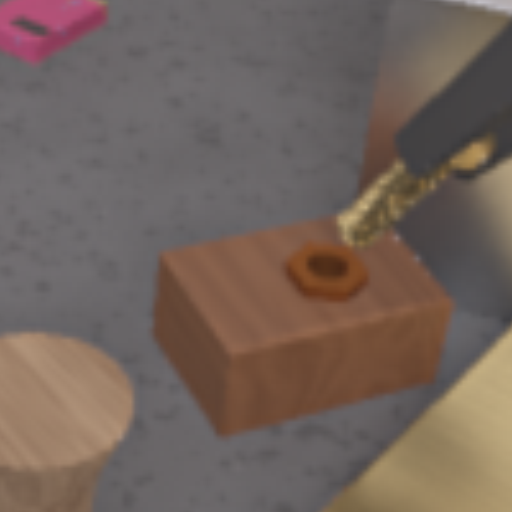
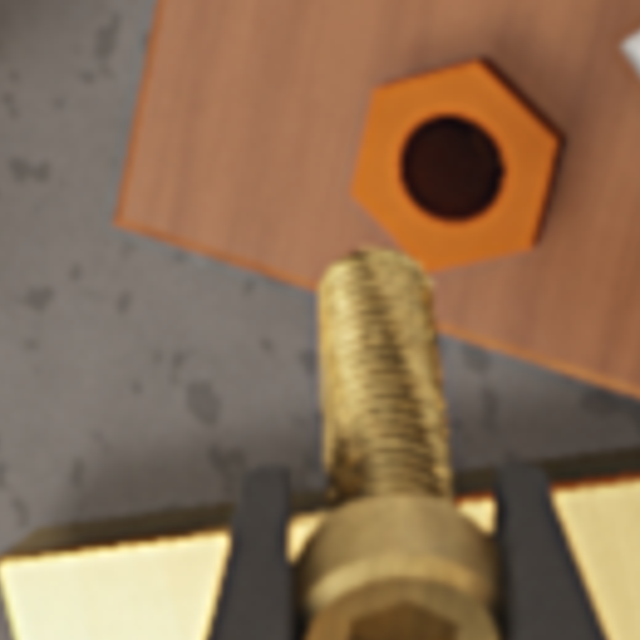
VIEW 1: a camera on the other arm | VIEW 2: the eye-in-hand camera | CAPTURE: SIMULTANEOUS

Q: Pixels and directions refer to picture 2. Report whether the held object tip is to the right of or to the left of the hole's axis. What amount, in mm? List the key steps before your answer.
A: Tip at (375, 290), hole at (451, 168)
Gap along the axis ≈ 12.7 mm
Pushed straight in, it lands at (430, 250)
Its miss has a component of 19.9 px to the left
Scale that way ≈ 12.91 px/mm
Offset = 19.9 / 12.91 = 1.5 mm
=> 1.5 mm left

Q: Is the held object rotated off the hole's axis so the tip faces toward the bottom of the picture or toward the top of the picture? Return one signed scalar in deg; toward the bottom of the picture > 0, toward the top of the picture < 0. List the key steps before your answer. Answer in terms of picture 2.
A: Tip at (375, 290)
30 mm back along its center line: (398, 600)
If it were straight, that would be at (206, 413)
The difference has a component of 187.0 px toward the bottom of the picture
At about 16.5 px/mm, that's 187.0 / 16.5 = 11.3 mm
Its back end leans asin(11.3 / 30) = 22° that way, so its tip points toward the top of the picture
=> -22

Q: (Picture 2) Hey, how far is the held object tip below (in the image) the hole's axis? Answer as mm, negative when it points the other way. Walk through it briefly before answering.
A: Tip at (375, 290), hole at (451, 168)
Gap along the axis ≈ 12.7 mm
Pushed straight in, it lands at (430, 250)
Its miss has a component of 83.9 px toward the bottom of the picture
Scale that way ≈ 13.11 px/mm
Offset = 83.9 / 13.11 = 6.4 mm
=> +6.4

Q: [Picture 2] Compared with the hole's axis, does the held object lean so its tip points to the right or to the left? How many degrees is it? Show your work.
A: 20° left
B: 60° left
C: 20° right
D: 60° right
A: Tip at (375, 290)
30 mm back along its center line: (398, 600)
If it were straight, that would be at (206, 413)
The difference has a component of 168.6 px to the right
At about 16.34 px/mm, that's 168.6 / 16.34 = 10.3 mm
Its back end leans asin(10.3 / 30) = 20° that way, so its tip points to the left
=> A
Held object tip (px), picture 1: (353, 233)
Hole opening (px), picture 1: (327, 265)
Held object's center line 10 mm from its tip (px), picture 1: (387, 201)
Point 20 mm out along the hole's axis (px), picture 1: (342, 182)
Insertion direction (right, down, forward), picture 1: [-0.08, 0.73, 0.68]
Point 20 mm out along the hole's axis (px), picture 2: (362, 224)
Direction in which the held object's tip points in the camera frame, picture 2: [0.00, -0.53, 0.85]
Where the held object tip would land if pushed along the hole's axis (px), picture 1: (343, 286)

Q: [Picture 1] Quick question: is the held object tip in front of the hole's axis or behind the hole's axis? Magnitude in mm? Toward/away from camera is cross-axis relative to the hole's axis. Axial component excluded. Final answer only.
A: 5.5 mm in front

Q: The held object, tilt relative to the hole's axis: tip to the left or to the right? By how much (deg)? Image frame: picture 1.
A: 31° left

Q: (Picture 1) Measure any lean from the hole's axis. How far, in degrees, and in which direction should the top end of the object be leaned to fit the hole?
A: 31° to the left
